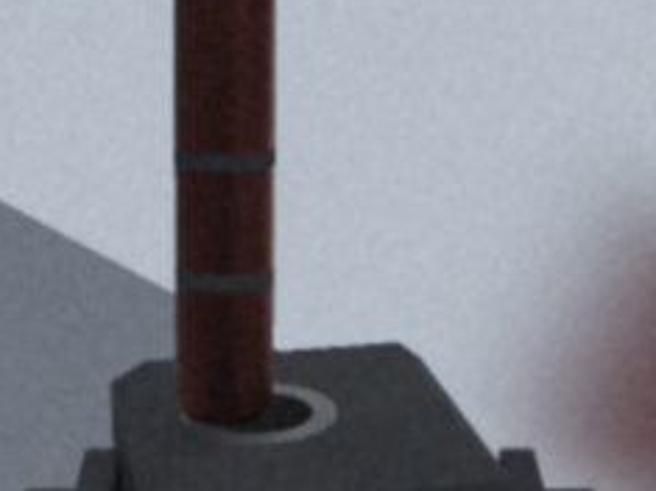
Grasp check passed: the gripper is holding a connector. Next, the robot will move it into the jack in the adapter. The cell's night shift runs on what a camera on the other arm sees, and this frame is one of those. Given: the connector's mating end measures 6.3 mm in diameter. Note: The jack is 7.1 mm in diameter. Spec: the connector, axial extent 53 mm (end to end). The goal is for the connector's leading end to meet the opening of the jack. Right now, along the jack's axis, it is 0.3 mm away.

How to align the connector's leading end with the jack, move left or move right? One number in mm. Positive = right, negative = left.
2.3

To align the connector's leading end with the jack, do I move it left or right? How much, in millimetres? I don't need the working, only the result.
right, 2.3 mm
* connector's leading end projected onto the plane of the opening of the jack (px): [224, 421]

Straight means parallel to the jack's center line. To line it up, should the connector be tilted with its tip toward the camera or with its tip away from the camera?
Tilt it 6° with its tip away from the camera.

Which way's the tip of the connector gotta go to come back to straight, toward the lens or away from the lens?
Away
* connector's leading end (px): [224, 416]

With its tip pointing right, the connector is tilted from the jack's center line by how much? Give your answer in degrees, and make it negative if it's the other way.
-1
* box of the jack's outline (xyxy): [204, 392, 313, 434]
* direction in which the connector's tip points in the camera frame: [-0.01, 0.97, 0.23]
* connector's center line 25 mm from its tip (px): [224, 25]
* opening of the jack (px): [259, 413]
